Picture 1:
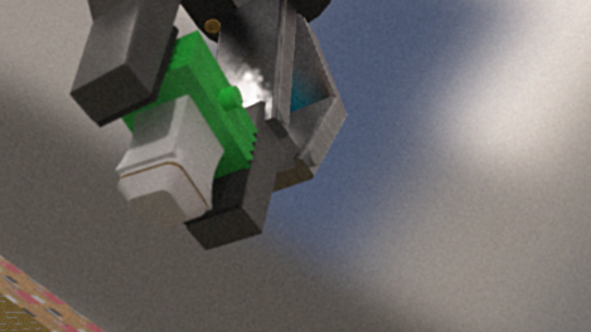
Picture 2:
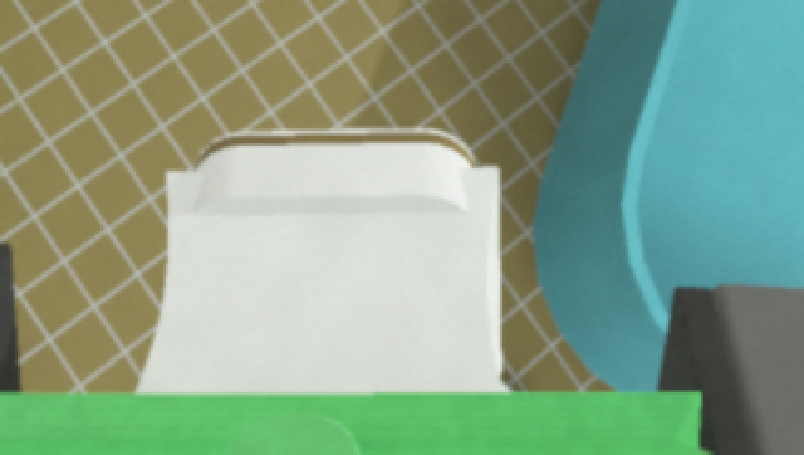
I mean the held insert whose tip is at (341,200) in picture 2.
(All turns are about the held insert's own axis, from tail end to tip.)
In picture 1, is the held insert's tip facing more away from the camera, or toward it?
Toward
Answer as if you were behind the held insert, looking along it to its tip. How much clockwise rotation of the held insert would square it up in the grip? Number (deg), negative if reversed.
+5
